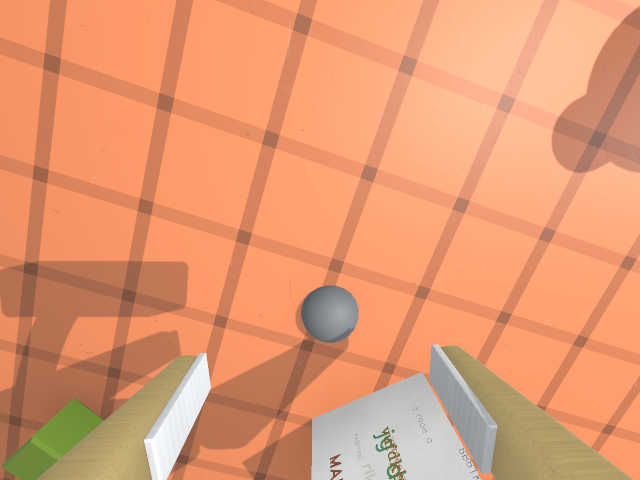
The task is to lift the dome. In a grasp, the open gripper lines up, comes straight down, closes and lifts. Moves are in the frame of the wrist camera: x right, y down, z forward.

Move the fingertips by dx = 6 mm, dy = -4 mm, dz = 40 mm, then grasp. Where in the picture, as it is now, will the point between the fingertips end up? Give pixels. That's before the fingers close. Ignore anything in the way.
(332, 322)

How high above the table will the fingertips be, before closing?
10 mm

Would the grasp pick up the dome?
No.
